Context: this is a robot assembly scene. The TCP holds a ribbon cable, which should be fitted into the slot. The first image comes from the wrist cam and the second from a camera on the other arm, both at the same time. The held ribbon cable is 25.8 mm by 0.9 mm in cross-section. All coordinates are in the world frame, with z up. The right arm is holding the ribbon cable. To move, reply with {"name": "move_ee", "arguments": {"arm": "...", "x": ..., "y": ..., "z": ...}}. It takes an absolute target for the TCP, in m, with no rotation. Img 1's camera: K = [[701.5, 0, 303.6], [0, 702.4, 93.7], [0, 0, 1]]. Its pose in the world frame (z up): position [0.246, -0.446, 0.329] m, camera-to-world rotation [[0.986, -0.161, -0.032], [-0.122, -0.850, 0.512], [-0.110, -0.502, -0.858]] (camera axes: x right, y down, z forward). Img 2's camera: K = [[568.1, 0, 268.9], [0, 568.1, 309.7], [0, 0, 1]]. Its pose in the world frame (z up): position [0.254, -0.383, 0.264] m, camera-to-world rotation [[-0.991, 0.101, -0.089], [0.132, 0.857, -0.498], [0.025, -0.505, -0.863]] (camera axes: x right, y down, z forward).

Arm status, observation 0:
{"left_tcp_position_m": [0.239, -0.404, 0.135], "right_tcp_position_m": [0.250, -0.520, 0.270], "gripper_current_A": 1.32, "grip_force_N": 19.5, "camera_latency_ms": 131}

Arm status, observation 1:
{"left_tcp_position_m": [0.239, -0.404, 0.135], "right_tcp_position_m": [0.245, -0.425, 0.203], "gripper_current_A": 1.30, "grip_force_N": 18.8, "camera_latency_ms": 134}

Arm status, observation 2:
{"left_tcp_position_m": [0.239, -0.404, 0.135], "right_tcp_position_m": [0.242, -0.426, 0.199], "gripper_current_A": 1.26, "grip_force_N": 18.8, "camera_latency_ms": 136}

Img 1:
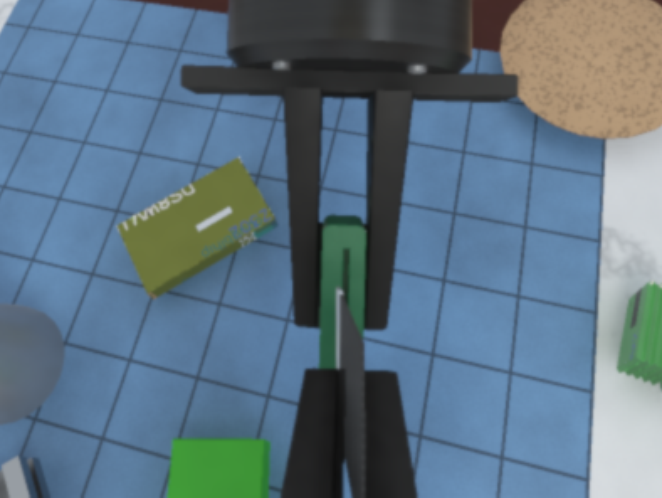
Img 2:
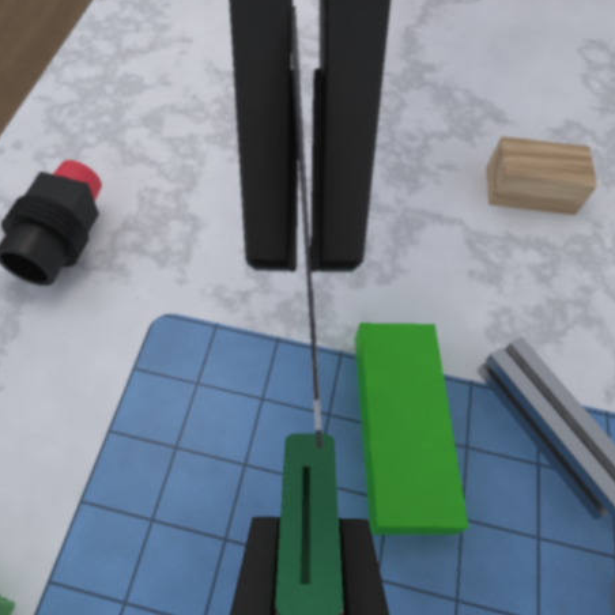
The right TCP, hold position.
{"name": "move_ee", "arguments": {"arm": "right", "x": 0.242, "y": -0.426, "z": 0.199}}
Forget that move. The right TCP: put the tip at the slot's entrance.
{"name": "move_ee", "arguments": {"arm": "right", "x": 0.244, "y": -0.410, "z": 0.174}}
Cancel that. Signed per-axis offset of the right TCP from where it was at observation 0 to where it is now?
[-0.008, 0.094, -0.071]
